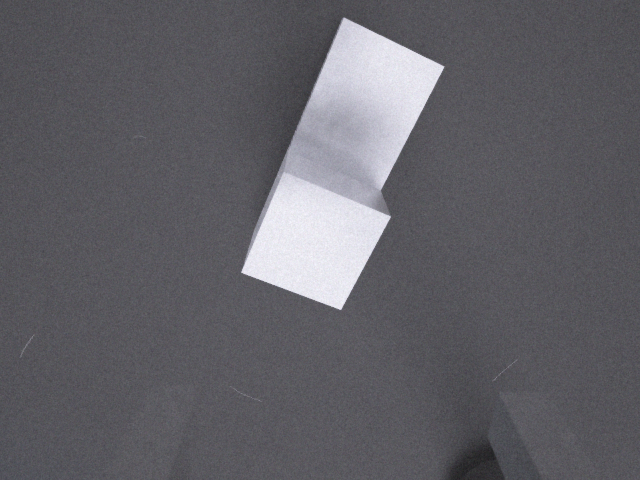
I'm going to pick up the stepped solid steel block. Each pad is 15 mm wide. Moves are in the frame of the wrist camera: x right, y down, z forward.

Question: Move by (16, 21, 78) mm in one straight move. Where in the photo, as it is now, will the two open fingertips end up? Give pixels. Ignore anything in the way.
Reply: (287, 390) and (461, 393)

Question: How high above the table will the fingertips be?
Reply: 94 mm

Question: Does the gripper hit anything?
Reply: No
